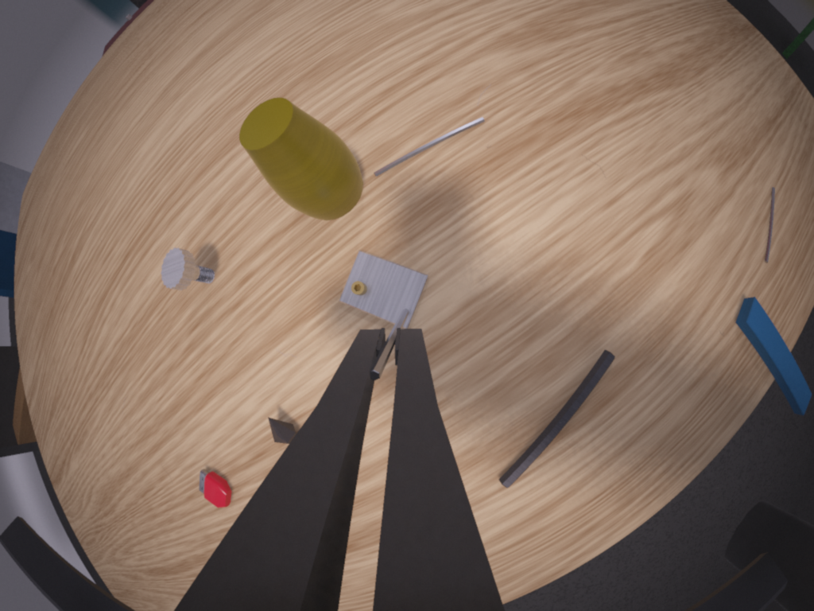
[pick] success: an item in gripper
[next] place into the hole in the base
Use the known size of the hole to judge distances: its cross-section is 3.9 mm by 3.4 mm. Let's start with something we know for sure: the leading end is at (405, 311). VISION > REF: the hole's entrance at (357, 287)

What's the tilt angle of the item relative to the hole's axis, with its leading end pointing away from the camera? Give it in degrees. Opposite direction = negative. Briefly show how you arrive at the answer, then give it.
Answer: Leading end at (405, 311)
50 mm back along its center line: (387, 348)
If it were straight, that would be at (375, 302)
The difference has a component of 25.4 px nearer to the camera
At about 3.25 px/mm, that's 25.4 / 3.25 = 7.8 mm
Its rear end leans asin(7.8 / 50) = 9° that way, so its leading end points further from the camera
Answer: +9

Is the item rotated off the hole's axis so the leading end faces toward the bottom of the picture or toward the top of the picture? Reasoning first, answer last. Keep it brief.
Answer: Leading end at (405, 311)
50 mm back along its center line: (387, 348)
If it were straight, that would be at (375, 302)
The difference has a component of 40.2 px toward the bottom of the picture
At about 3.34 px/mm, that's 40.2 / 3.34 = 12.0 mm
Its rear end leans asin(12.0 / 50) = 14° that way, so its leading end points toward the top of the picture
Answer: up

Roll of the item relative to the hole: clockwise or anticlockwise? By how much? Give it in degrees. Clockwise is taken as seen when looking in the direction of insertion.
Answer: Hard to tell from this view: probably between 6° anticlockwise and 45° anticlockwise. A closer look or another angle would help.

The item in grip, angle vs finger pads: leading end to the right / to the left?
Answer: right

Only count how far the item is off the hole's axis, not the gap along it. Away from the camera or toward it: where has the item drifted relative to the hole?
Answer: Toward it

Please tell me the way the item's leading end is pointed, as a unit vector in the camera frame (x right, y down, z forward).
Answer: [0.11, -0.21, 0.97]

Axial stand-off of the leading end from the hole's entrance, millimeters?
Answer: 3.6 mm

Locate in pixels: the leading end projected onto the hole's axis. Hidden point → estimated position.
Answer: (355, 286)

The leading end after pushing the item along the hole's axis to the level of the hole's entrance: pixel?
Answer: (407, 311)
